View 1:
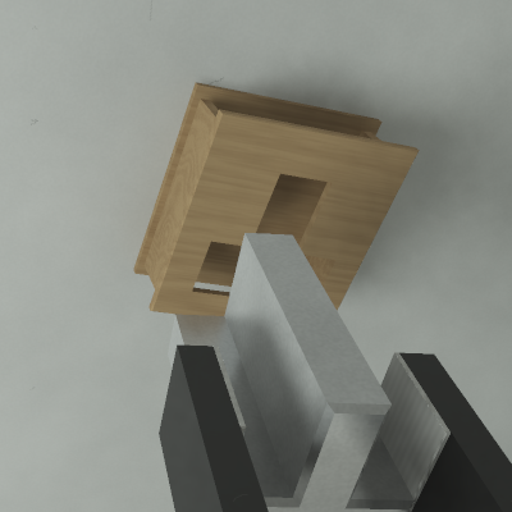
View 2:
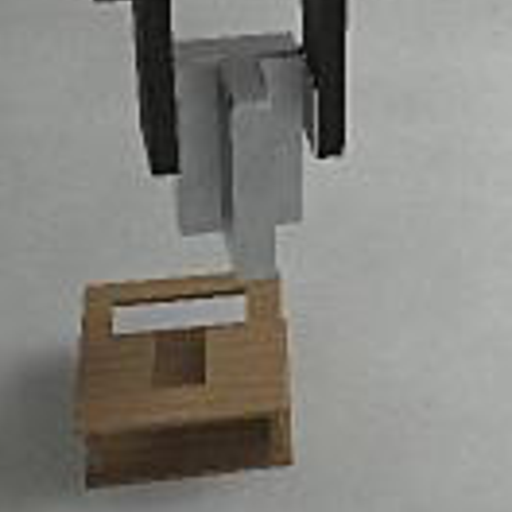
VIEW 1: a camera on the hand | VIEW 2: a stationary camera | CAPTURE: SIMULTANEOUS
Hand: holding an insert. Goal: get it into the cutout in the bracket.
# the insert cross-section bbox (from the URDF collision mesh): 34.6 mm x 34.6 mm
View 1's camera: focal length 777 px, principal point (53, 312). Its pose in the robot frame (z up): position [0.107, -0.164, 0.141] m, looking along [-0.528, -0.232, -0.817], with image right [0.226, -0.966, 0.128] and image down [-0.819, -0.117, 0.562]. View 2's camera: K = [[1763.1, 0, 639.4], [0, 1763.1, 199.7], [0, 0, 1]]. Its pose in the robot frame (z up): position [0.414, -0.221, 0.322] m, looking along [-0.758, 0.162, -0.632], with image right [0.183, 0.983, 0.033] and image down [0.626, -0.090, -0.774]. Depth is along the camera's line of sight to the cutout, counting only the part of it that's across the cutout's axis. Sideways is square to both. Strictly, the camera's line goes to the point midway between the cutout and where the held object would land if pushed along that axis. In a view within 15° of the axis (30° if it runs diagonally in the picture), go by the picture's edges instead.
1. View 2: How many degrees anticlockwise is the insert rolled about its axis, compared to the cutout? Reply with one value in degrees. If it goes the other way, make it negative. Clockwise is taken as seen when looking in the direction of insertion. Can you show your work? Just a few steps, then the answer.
Across its tip, its midline runs from (187, 251) to (302, 236)
Matched to the cutout, that would run from (186, 245) to (303, 242)
So it's rolled about 9° anticlockwise
Answer: +9
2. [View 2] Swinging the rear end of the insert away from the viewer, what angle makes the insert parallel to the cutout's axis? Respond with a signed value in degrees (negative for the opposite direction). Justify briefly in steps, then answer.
Tip at (245, 243)
50 mm back along its center line: (241, 96)
If it were straight, that would be at (224, 100)
The difference has a component of 2.4 px away from the viewer
At about 2.2 px/mm, that's 2.4 / 2.2 = 1.1 mm
Its rear end leans asin(1.1 / 50) = 1° that way, so its tip points toward the viewer
Answer: -1
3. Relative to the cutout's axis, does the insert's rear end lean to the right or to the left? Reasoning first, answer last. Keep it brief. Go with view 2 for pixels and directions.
Tip at (245, 243)
50 mm back along its center line: (241, 96)
If it were straight, that would be at (224, 100)
The difference has a component of 17.2 px to the right
At about 3.86 px/mm, that's 17.2 / 3.86 = 4.5 mm
Its rear end leans asin(4.5 / 50) = 5° that way, so its tip points to the left
Answer: Right
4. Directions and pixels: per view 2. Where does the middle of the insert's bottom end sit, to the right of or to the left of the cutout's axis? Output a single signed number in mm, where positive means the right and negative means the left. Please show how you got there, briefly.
Tip at (245, 243), cutout at (179, 339)
Gap along the axis ≈ 36.0 mm
Pushed straight in, it lands at (258, 336)
Its miss has a component of 78.9 px to the right
Scale that way ≈ 3.49 px/mm
Offset = 78.9 / 3.49 = 22.6 mm
Answer: +22.6
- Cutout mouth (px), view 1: (278, 241)
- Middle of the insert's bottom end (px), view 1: (250, 295)
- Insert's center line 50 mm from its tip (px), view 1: (316, 446)
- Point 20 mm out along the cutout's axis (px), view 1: (306, 279)
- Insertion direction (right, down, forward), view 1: [-0.13, -0.56, 0.82]
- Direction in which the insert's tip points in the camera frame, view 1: [-0.04, -0.57, 0.82]
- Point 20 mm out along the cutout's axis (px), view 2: (169, 289)
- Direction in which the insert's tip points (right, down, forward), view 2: [-0.11, 0.80, 0.59]
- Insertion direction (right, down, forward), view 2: [-0.03, 0.77, 0.63]
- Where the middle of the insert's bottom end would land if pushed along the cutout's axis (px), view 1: (206, 223)
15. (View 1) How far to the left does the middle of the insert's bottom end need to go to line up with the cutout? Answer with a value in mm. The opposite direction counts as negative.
-13.4
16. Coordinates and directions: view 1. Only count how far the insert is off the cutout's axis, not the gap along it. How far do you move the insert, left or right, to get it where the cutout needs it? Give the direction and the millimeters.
13.4 mm right
